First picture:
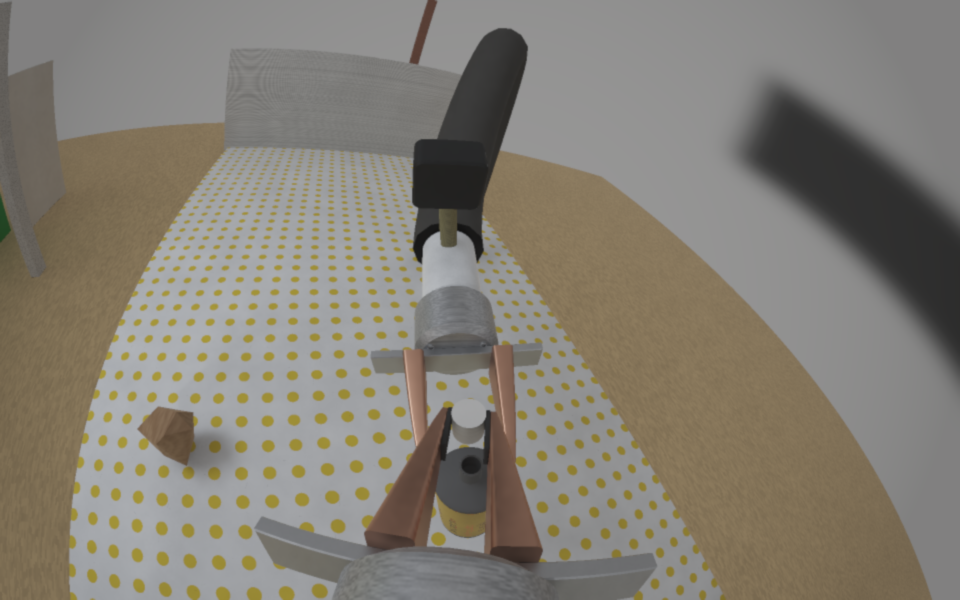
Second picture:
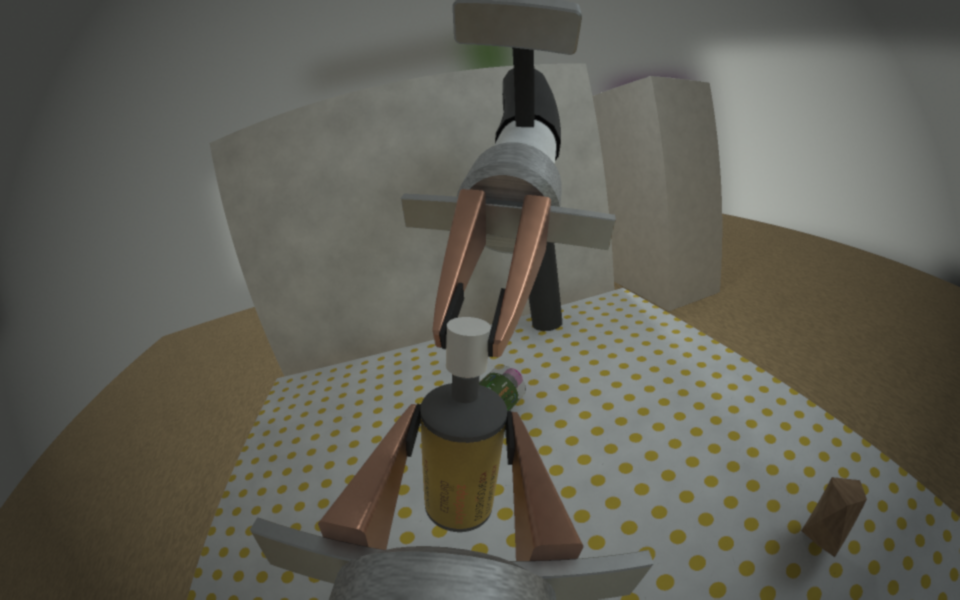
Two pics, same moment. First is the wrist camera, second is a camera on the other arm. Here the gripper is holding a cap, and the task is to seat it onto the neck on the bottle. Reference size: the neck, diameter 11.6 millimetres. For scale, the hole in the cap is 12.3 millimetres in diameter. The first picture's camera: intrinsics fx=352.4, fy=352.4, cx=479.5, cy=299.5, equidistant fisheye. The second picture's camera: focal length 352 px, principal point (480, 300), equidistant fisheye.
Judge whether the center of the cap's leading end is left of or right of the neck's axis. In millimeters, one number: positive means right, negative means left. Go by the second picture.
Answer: -0.1
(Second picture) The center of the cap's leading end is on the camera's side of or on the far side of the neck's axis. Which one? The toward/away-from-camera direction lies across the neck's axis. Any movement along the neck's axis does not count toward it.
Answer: Camera's side
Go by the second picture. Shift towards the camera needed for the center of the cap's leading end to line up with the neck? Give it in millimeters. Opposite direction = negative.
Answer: -13.8
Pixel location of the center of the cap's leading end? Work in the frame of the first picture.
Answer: (468, 430)
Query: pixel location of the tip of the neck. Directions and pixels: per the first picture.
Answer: (471, 465)
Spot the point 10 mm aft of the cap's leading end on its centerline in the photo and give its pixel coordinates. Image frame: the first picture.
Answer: (468, 420)
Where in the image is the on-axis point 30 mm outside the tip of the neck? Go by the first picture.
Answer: (473, 438)
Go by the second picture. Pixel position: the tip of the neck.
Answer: (466, 371)
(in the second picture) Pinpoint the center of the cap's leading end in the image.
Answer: (466, 366)
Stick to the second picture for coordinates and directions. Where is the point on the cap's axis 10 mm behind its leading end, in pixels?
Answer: (467, 343)
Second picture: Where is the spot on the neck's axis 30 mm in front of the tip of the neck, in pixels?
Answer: (470, 305)
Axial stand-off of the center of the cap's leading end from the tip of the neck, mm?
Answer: 11.0 mm
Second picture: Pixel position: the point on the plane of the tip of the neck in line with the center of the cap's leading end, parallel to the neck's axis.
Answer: (464, 390)
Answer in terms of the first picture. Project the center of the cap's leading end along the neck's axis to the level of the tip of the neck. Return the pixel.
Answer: (467, 440)
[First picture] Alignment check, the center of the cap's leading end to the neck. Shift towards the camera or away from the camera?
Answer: Towards
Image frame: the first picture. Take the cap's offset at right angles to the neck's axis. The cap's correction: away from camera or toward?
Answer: Toward the camera.
